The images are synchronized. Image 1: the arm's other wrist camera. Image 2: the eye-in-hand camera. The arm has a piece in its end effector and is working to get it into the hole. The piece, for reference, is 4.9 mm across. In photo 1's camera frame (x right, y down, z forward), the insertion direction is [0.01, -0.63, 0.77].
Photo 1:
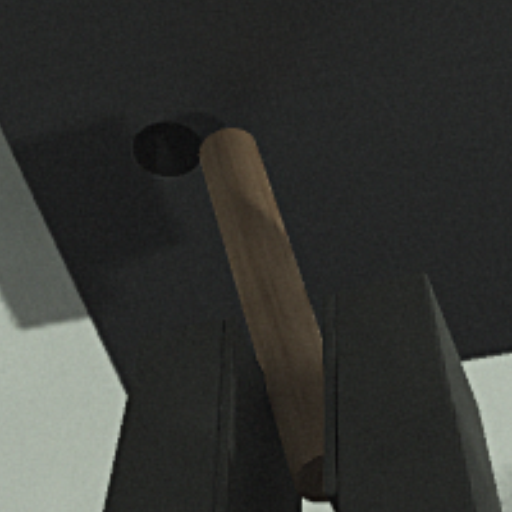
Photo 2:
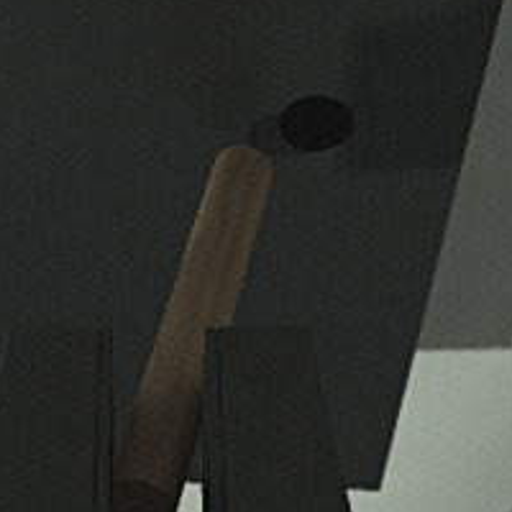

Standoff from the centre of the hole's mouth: 4.0 mm

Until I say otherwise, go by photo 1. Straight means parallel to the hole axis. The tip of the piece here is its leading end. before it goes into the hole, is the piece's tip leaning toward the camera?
no

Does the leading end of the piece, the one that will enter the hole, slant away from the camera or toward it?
away
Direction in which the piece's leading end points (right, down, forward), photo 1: [-0.22, -0.59, 0.78]

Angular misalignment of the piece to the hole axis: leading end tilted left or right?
Left
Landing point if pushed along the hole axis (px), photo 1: (229, 122)
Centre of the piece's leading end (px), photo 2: (243, 169)
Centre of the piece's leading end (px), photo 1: (227, 152)
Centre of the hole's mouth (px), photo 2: (315, 125)

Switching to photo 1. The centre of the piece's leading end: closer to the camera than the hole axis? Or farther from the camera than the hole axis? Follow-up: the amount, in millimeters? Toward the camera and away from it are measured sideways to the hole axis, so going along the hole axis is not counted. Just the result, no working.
Closer, 3.8 mm

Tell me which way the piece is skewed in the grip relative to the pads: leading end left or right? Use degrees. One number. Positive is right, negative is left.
-13
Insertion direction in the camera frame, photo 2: [0.00, -0.66, 0.75]
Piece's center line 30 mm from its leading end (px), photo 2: (163, 432)
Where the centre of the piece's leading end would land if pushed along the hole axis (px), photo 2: (241, 138)
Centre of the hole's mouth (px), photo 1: (167, 151)
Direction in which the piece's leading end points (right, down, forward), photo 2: [0.23, -0.61, 0.76]
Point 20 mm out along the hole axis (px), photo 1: (149, 315)
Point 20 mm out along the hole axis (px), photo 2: (335, 294)
